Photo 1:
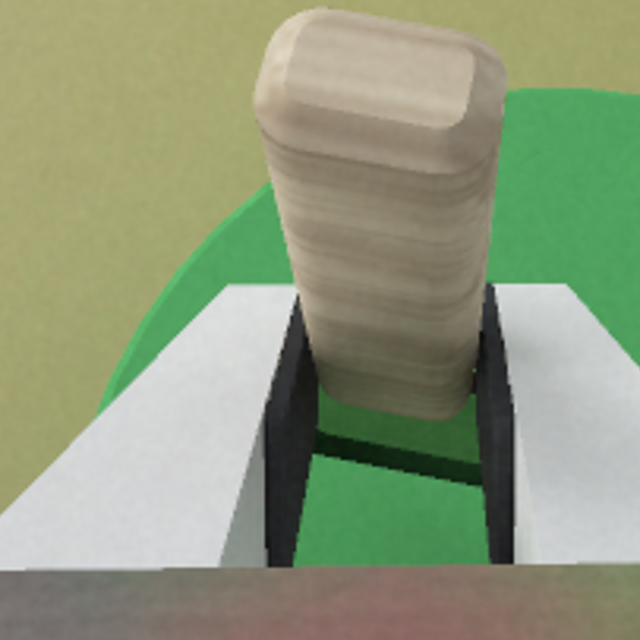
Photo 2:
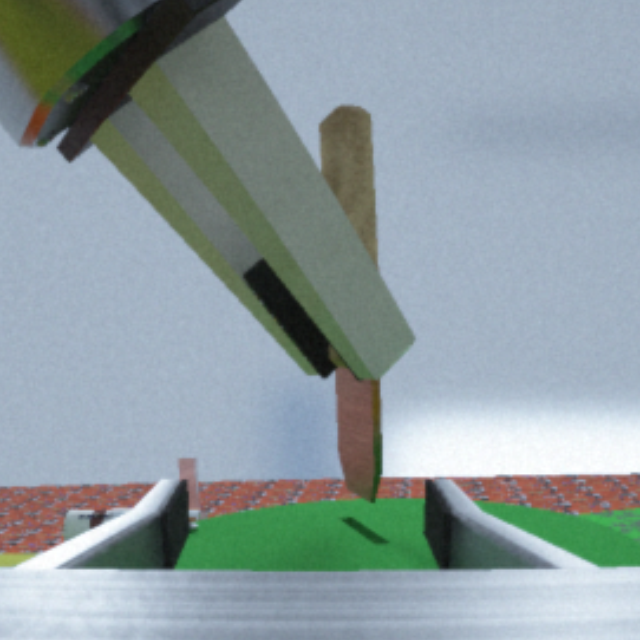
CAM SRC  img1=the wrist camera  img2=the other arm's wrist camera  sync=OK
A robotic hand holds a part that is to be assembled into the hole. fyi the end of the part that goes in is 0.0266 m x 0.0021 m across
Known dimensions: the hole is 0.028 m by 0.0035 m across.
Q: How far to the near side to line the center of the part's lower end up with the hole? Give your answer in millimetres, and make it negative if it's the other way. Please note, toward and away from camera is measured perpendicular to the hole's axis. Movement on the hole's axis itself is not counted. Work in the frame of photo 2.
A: 0
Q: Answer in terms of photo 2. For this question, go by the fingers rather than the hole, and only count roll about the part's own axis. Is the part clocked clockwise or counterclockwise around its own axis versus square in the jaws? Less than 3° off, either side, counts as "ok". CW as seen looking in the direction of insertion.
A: clockwise
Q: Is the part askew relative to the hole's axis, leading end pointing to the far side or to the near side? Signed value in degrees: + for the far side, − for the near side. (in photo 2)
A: 0
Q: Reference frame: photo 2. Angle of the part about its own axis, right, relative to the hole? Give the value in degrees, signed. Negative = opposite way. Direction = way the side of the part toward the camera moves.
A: 0
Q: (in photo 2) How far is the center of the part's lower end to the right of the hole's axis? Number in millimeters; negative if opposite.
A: 0
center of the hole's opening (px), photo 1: (402, 456)
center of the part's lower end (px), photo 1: (402, 444)
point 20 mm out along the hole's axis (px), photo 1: (400, 414)
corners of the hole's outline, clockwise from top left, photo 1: (293, 420), (519, 465), (514, 494), (286, 448)
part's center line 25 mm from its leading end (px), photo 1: (398, 383)
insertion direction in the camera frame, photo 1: [-0.02, 0.50, 0.87]
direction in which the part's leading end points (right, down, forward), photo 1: [-0.02, 0.50, 0.87]
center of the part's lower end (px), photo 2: (360, 495)
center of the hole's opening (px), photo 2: (363, 530)
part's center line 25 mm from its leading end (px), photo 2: (356, 390)
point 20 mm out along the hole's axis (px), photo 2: (360, 447)
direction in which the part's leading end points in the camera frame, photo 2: [0.04, 0.98, 0.20]
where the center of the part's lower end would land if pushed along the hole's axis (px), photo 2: (361, 530)
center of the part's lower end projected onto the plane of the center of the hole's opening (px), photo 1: (403, 460)
